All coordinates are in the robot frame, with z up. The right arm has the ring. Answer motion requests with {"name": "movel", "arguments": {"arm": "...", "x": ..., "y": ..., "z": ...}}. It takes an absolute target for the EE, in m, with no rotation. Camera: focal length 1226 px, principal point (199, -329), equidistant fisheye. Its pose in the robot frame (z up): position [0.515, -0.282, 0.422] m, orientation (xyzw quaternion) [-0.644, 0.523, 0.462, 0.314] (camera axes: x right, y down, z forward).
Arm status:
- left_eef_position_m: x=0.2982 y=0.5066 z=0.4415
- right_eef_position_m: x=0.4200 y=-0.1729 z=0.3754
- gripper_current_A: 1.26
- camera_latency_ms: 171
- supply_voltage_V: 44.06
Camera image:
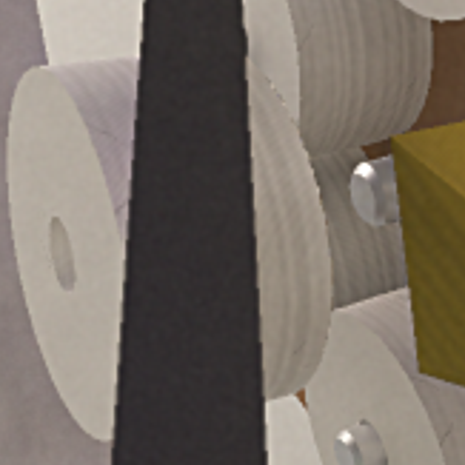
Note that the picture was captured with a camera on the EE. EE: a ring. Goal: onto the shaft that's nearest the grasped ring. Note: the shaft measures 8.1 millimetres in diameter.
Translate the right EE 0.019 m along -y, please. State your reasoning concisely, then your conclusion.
Now at x=0.4200 y=-0.1729 z=0.3754
Move by x=0.0000 y=-0.0190 z=0.0000
x: 0.4200 + 0.0000 = 0.4200
y: -0.1729 - 0.0190 = -0.1919
z: 0.3754 + 0.0000 = 0.3754
So: {"name": "movel", "arguments": {"arm": "right", "x": 0.4200, "y": -0.1919, "z": 0.3754}}

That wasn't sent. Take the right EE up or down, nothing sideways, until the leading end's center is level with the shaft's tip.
{"name": "movel", "arguments": {"arm": "right", "x": 0.4200, "y": -0.1729, "z": 0.3602}}

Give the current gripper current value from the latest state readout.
1.26 A
